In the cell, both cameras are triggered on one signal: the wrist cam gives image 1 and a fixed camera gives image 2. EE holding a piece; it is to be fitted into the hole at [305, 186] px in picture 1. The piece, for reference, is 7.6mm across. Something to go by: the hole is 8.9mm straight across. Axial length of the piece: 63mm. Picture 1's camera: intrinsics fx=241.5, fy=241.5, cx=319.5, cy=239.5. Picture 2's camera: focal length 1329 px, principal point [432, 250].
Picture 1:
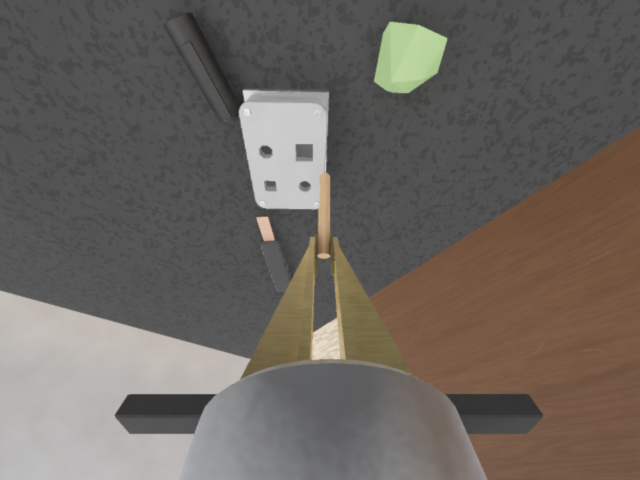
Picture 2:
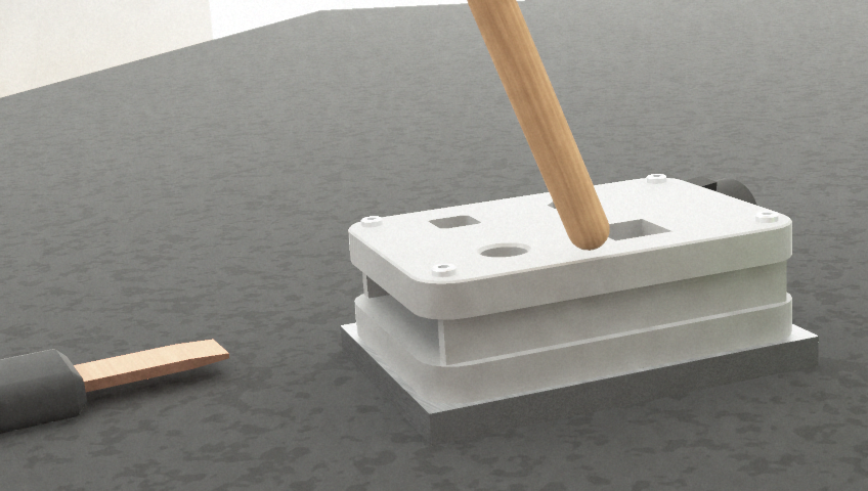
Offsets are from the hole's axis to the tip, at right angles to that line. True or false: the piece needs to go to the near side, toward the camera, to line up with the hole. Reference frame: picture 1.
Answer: False

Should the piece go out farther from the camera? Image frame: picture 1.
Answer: Yes

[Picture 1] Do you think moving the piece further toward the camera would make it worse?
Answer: Yes

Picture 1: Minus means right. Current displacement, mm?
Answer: -14 mm

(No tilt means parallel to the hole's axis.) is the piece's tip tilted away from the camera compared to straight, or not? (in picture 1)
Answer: no

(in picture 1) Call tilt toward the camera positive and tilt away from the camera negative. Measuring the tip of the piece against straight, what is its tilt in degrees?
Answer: +21°
